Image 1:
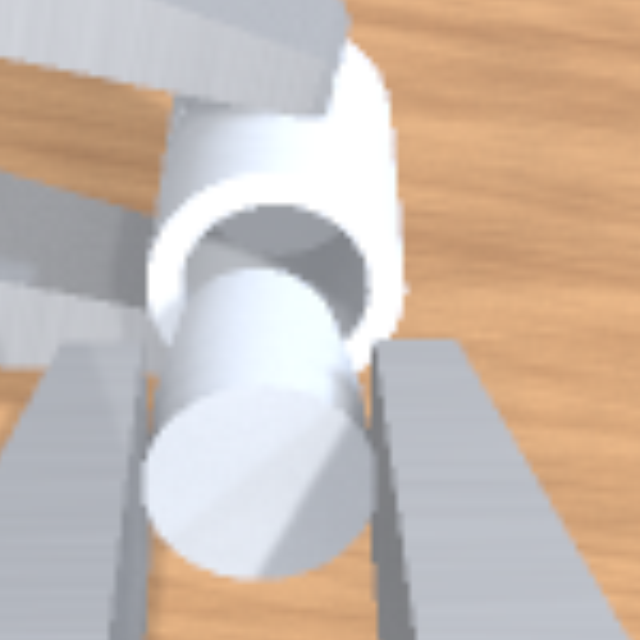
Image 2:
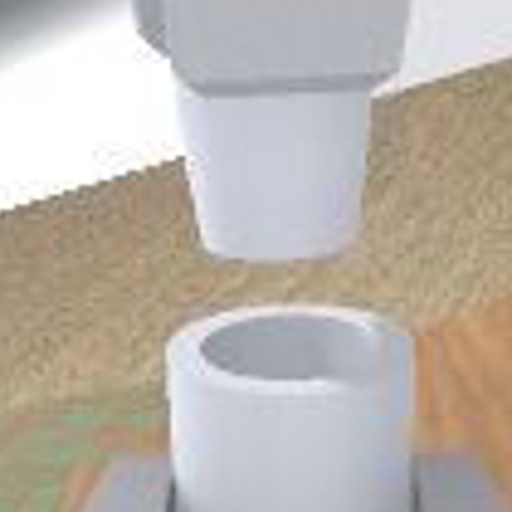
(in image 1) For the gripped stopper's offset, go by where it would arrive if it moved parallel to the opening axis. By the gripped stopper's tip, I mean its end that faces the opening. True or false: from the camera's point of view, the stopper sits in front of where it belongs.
True
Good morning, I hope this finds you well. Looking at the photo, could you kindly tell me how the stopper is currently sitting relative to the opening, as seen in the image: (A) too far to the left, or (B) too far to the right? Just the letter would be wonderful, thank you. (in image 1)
A
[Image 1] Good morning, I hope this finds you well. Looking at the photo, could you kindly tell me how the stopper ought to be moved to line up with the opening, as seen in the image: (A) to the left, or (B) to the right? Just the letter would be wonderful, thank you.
B
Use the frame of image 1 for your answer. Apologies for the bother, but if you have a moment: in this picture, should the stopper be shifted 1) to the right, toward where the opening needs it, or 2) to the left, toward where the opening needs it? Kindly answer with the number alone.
1
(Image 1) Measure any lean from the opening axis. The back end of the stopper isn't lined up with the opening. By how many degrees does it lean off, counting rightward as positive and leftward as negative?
+2°
